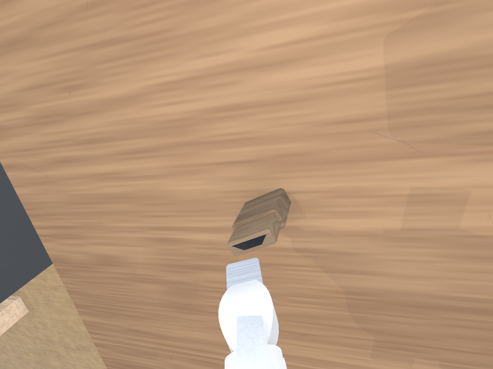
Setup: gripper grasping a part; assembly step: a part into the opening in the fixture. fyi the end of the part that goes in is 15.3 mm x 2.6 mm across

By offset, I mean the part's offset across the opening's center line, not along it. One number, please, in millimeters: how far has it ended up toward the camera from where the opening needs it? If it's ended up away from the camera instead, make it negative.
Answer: -6.2 mm
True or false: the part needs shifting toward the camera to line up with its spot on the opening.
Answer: True
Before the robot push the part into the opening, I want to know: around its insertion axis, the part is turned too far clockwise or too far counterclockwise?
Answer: Too far clockwise
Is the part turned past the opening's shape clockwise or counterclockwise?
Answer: clockwise
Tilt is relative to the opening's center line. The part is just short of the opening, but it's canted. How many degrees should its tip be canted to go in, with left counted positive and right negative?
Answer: -19.9°
